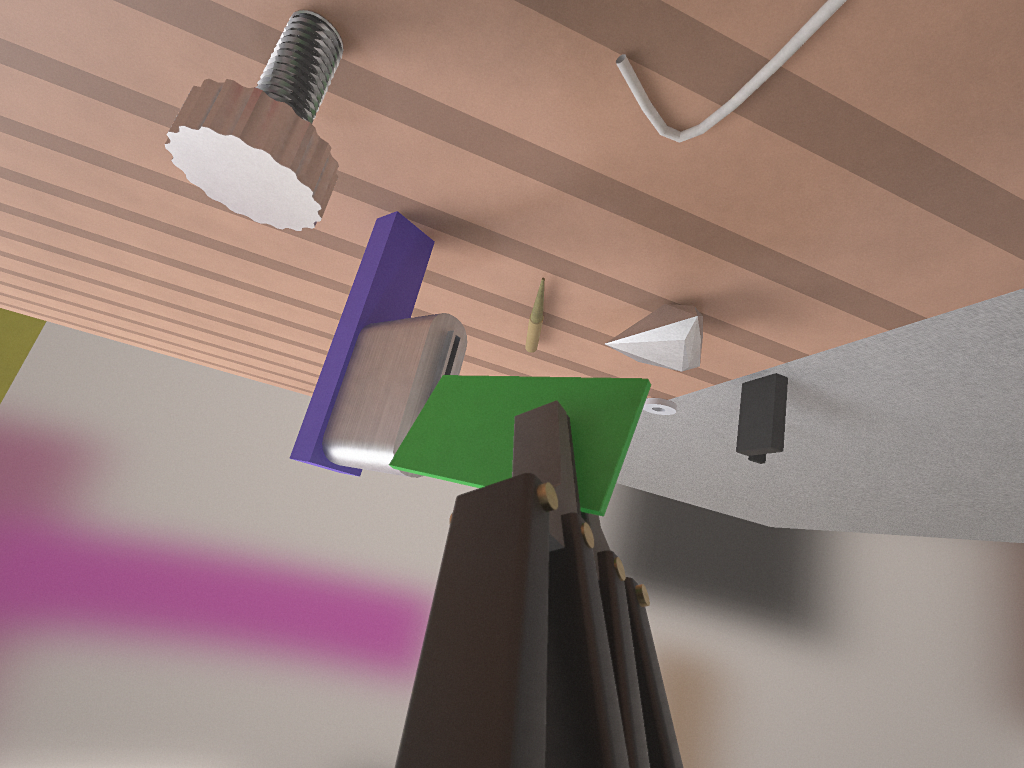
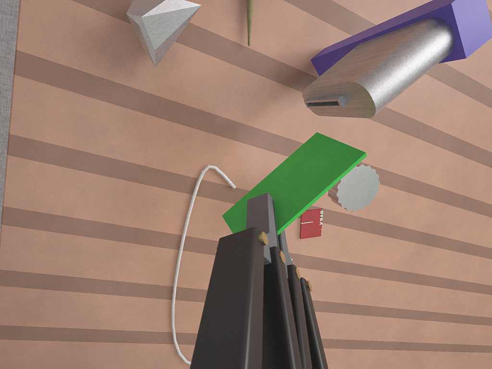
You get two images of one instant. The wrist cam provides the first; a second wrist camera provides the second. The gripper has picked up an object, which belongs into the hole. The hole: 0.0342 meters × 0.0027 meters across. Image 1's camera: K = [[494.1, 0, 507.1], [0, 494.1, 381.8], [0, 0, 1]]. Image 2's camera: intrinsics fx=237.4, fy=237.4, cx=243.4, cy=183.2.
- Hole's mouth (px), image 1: x=446, y=378
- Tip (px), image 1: x=418, y=419
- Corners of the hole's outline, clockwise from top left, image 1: x=455, y=334, x=460, y=337, x=436, y=425, x=430, y=422
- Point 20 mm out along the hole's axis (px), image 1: x=487, y=377
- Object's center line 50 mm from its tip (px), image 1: x=547, y=434
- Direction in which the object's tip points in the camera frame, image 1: [-0.75, -0.02, 0.66]
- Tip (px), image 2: x=339, y=142
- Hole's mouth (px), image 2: x=320, y=104
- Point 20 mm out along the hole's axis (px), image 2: x=293, y=126
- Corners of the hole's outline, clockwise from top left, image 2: x=305, y=102, x=337, y=101, x=339, y=105, x=307, y=106
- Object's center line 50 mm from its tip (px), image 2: x=266, y=207
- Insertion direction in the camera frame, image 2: [0.77, -0.63, -0.01]
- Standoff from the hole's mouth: 10.8 mm
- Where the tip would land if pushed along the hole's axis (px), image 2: x=356, y=129
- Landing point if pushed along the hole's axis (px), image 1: x=396, y=418
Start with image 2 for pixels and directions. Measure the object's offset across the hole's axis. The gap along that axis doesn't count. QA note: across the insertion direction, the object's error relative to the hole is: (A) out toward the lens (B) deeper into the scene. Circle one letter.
A
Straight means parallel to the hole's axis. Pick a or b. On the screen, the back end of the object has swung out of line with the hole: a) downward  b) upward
a
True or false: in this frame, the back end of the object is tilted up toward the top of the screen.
False
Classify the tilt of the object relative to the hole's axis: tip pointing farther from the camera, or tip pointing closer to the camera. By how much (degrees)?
Farther, 1.9 deg
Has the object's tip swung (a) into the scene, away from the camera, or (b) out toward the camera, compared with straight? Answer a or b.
a
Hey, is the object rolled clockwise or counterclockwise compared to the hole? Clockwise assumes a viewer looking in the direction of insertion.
Clockwise
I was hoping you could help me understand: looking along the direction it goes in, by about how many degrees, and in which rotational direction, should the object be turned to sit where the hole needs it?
16.0° counterclockwise
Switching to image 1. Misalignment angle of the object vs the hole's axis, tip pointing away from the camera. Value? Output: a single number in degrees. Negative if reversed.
1.9
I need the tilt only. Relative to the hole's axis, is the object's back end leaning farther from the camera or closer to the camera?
Closer
